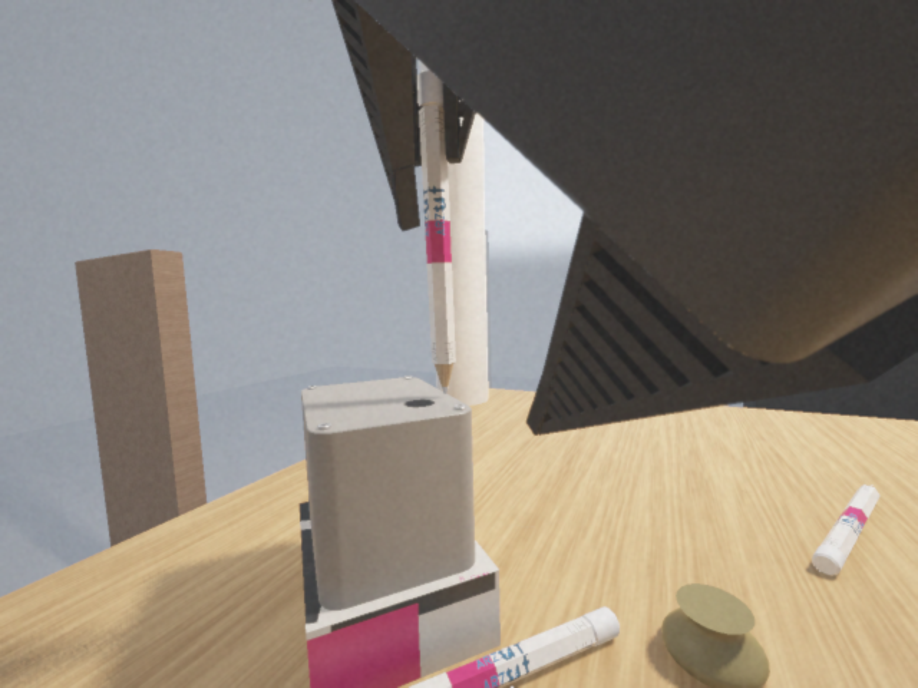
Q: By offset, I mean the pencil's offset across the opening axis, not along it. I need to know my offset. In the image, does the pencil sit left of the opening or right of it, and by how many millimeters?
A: Right of it, 11.2 mm
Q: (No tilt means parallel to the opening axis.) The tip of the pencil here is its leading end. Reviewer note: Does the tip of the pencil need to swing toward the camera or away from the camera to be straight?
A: The tip needs to swing 3.8° toward the camera.
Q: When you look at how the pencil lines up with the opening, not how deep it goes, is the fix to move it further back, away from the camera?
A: No
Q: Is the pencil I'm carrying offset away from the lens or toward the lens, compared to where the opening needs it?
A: It's offset away from the lens.
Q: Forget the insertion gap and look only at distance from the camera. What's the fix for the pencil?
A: Move it toward the camera.
